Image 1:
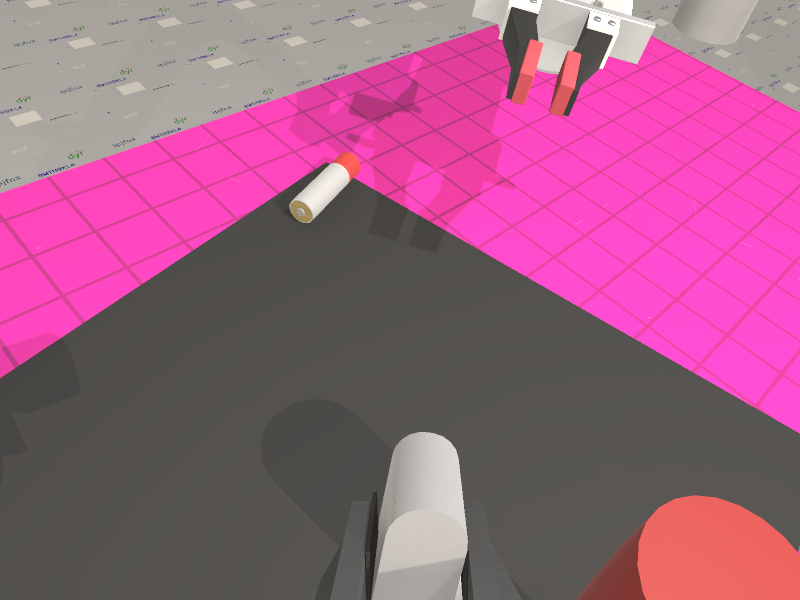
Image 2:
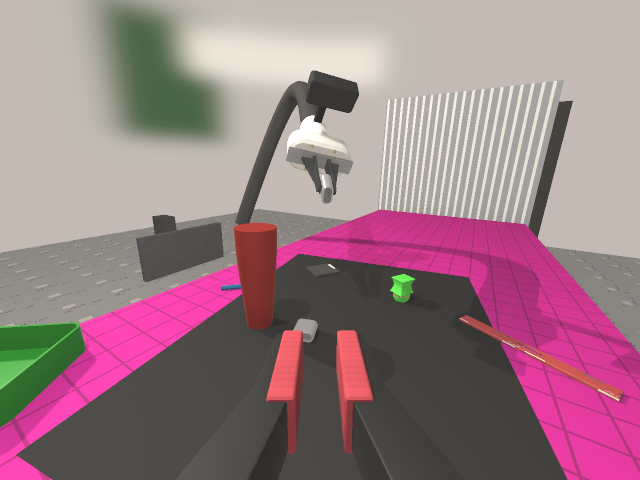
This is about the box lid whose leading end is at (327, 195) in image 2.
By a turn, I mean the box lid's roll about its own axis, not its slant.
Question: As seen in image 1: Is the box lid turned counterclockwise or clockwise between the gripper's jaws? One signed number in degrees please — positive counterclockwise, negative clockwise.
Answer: -11.7
